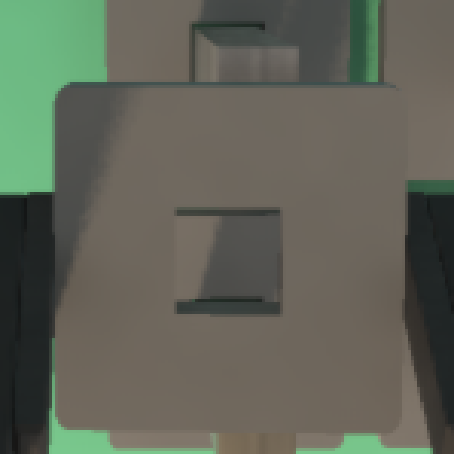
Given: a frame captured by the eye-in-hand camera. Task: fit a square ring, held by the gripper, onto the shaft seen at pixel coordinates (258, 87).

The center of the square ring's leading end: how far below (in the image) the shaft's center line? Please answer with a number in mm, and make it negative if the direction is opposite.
10.9
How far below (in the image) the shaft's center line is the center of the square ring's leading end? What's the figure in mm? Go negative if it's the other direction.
10.9
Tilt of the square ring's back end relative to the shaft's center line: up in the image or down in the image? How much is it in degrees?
0°
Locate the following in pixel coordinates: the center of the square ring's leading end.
[227, 250]
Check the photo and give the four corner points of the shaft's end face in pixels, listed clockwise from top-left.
[218, 47], [298, 47], [297, 126], [218, 127]
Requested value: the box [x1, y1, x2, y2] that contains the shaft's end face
[218, 47, 298, 127]
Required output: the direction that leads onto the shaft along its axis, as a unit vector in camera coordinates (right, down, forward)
[0.00, -0.13, 0.99]
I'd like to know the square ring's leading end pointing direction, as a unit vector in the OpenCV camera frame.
[0.05, -0.13, 0.99]
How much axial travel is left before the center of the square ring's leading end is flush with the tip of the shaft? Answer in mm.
Hard to tell from nearly end-on: about 3 to 18 mm. A look from the side would settle it.
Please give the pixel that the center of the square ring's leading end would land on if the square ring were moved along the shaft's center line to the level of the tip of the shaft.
[217, 223]
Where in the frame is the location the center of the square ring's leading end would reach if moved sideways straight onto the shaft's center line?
[273, 100]
